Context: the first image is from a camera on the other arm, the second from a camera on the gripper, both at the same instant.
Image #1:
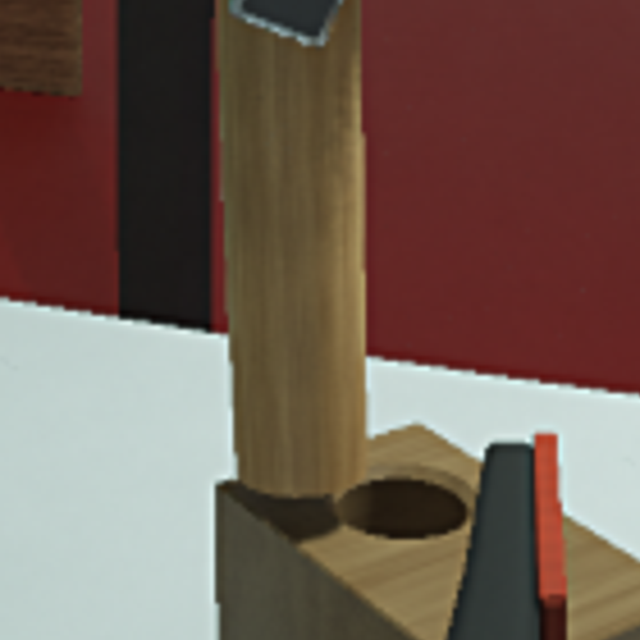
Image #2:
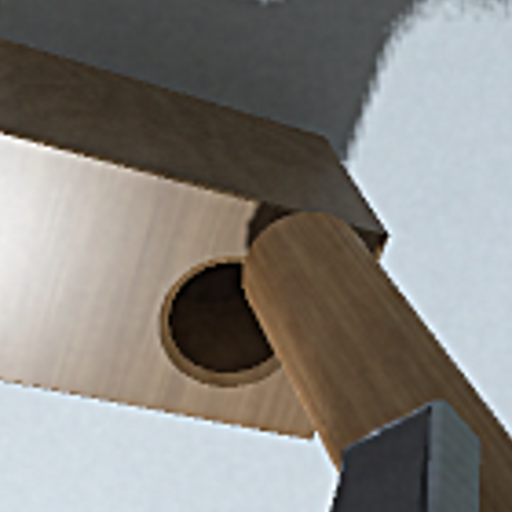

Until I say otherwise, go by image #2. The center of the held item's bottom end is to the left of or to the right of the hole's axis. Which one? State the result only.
Right
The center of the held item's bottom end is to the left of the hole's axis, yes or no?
No
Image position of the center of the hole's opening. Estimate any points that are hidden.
(232, 323)
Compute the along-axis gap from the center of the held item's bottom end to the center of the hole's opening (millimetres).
7.7
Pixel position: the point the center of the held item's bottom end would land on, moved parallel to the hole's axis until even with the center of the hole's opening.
(297, 254)
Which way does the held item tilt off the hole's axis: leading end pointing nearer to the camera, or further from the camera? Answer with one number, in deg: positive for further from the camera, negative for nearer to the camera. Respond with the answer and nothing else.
-2.8
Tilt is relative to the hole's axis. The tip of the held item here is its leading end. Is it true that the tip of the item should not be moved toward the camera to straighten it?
Yes
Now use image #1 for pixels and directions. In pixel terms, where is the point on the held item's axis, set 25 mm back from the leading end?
(297, 332)
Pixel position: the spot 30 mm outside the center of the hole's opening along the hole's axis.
(409, 345)
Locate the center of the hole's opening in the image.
(402, 500)
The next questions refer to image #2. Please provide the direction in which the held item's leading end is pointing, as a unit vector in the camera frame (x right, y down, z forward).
[-0.36, -0.46, 0.81]
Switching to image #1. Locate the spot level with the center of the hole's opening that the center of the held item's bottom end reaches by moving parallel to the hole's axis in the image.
(301, 506)
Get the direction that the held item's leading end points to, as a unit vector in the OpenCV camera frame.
[0.00, 0.97, 0.24]
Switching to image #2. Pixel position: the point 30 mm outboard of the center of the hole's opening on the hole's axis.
(256, 399)
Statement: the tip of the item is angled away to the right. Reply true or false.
false
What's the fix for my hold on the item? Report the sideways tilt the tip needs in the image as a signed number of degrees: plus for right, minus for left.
3.8°
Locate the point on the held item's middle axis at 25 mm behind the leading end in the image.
(344, 332)
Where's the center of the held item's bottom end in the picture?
(305, 271)
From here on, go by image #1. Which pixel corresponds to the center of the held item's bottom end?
(301, 468)
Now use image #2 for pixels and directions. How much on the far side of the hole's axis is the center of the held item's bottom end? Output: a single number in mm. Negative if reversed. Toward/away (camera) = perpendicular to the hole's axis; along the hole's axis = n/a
-8.6
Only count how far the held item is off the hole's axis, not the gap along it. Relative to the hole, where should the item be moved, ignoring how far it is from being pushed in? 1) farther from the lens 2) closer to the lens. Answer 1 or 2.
1
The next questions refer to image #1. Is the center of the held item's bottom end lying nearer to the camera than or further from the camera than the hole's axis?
Nearer
